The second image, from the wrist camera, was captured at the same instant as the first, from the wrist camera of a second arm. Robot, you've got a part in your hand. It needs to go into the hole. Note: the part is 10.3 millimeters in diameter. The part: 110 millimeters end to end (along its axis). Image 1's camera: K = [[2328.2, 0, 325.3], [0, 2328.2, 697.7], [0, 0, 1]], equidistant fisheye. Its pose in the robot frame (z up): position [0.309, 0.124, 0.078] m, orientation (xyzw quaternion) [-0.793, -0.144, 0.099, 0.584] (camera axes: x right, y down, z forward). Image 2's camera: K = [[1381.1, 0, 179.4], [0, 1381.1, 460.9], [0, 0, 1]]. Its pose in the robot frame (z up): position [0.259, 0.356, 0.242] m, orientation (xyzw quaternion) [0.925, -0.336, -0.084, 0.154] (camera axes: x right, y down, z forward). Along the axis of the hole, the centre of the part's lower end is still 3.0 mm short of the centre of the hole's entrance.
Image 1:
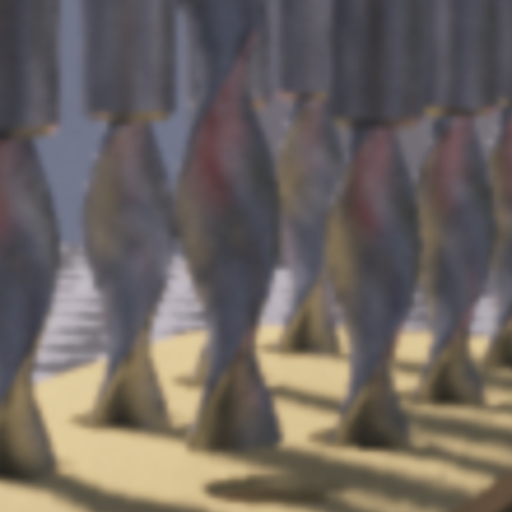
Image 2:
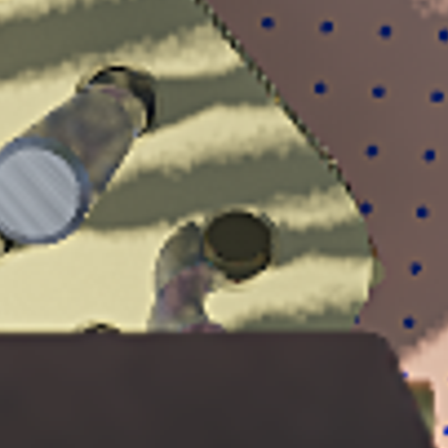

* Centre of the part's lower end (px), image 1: (235, 445)
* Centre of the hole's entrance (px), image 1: (273, 489)
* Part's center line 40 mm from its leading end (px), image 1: (222, 33)
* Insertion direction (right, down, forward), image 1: [-0.01, 0.95, 0.30]
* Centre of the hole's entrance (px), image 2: (237, 248)
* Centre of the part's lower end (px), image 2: (190, 254)
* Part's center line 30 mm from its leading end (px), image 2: (187, 312)
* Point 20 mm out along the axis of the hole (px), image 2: (235, 276)
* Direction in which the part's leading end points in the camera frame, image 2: [0.02, -0.39, 0.92]
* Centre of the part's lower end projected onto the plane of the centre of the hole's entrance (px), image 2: (190, 250)
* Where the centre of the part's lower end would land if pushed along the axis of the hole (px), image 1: (235, 476)
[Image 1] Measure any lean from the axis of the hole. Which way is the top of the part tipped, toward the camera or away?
toward
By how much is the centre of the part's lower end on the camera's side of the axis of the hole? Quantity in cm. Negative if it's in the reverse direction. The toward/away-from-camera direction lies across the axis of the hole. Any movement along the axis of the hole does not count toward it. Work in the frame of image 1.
-0.6
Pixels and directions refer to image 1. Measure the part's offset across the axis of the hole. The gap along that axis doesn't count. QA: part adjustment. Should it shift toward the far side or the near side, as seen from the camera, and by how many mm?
Near side, 6 mm
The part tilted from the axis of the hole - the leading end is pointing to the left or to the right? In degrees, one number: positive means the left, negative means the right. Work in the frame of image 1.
-2
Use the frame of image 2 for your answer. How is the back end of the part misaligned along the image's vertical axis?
Tilted down
